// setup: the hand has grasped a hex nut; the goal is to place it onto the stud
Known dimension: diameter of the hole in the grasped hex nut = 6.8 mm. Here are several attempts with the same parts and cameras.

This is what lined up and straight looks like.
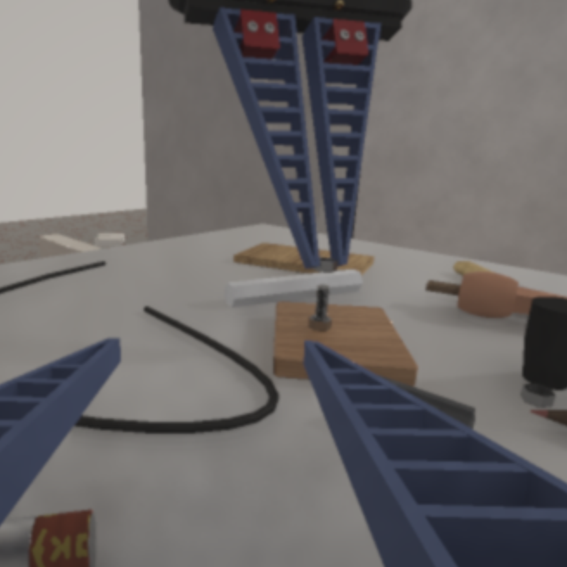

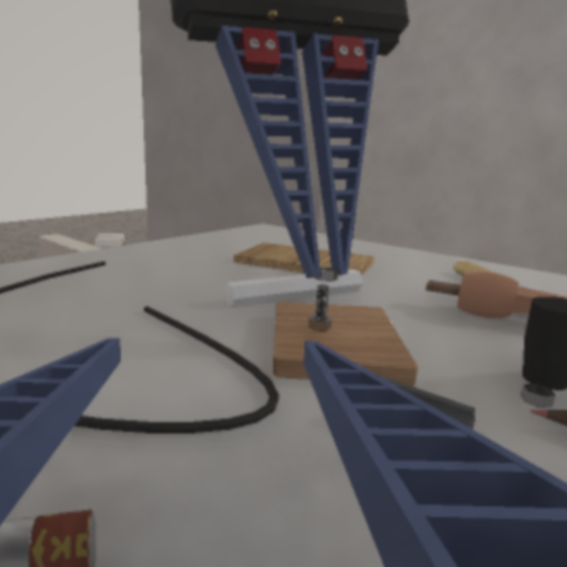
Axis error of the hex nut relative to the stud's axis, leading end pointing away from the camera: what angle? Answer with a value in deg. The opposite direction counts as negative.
-6
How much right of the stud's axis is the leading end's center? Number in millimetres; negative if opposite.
+0.7
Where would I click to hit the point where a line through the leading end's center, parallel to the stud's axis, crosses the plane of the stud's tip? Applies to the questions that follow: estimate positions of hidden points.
(325, 284)
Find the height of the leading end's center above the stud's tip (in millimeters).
2.3

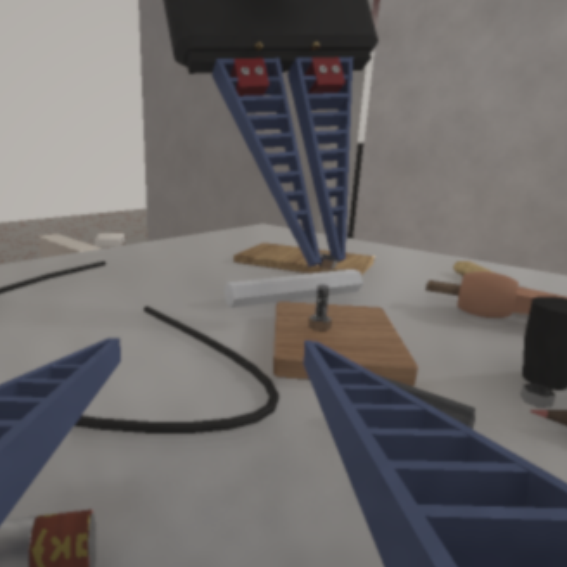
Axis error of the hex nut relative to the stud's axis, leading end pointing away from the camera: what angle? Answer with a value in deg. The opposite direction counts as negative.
+5
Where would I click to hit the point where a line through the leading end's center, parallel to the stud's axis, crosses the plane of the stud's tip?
(324, 268)
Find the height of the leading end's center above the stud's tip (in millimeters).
1.5

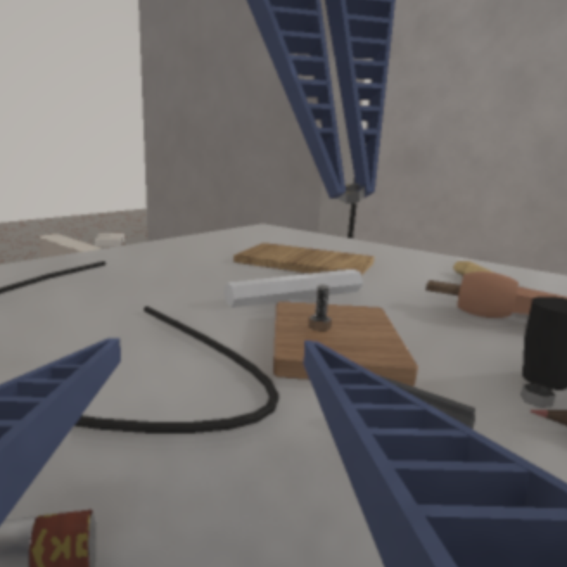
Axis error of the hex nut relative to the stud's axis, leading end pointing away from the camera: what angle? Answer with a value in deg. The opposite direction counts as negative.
+20
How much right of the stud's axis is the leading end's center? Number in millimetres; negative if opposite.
+8.6
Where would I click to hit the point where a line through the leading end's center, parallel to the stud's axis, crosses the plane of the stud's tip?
(342, 284)
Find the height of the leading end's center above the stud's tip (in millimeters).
40.2

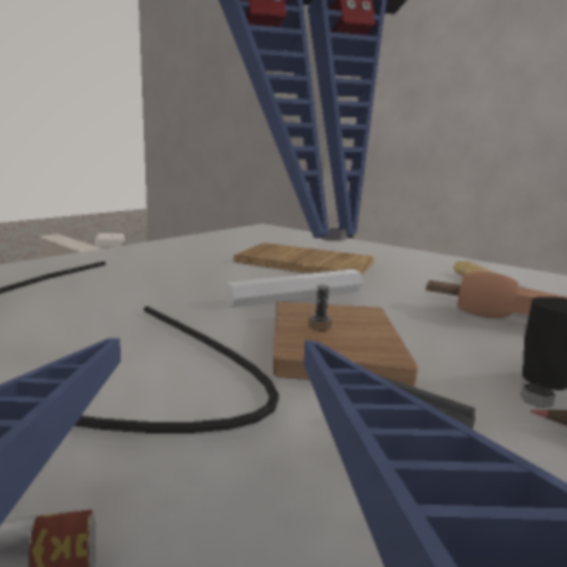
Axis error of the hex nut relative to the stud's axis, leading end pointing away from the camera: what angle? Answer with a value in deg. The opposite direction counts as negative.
-5
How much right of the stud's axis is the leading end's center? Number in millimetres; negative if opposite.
+2.7
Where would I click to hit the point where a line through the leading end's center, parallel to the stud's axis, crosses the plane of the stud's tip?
(329, 285)
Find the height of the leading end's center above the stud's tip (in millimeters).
21.7

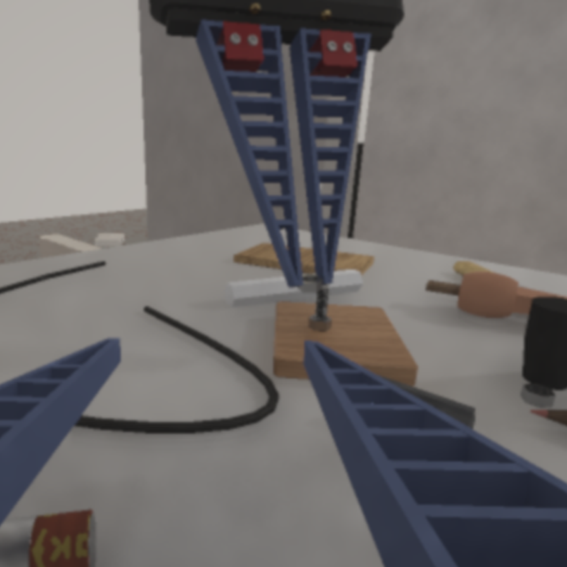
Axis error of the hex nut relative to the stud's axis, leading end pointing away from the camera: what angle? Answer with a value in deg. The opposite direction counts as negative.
+10
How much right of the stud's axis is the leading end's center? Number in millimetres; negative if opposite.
-6.1
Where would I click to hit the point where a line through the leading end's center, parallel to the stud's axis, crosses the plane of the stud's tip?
(309, 291)
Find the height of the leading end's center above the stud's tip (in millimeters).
1.3

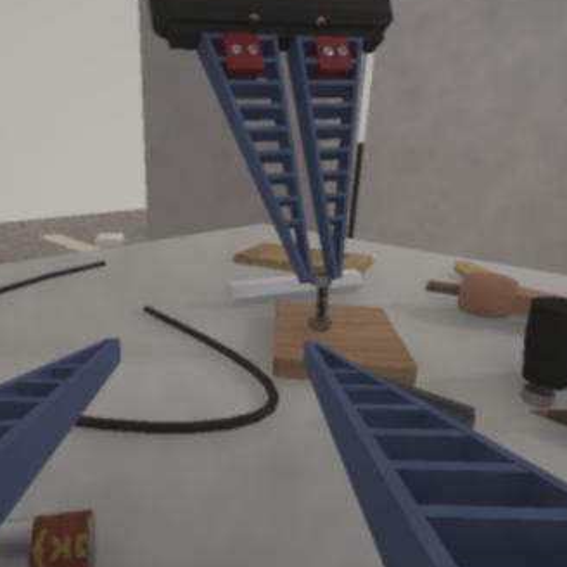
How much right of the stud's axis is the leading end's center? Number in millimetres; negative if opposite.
-2.0
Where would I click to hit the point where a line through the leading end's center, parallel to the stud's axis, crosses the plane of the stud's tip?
(319, 285)
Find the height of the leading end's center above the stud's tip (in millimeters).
0.8

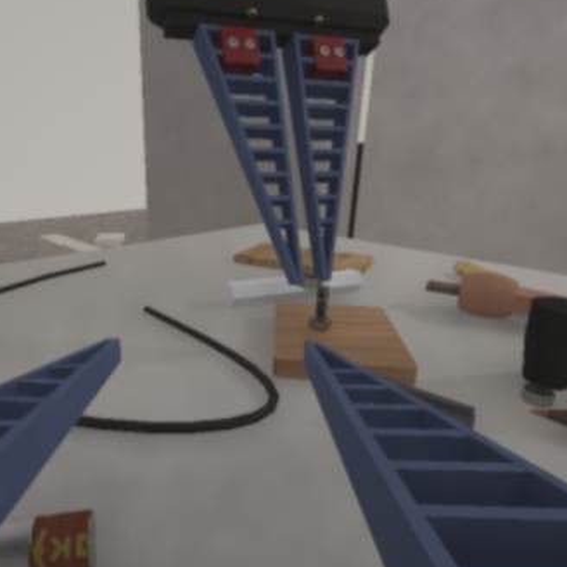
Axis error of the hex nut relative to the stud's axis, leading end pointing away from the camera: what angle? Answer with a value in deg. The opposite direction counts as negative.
0
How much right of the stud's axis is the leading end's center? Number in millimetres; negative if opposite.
-6.7
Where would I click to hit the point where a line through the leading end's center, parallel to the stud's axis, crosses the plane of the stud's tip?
(308, 287)
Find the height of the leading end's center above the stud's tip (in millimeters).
0.4
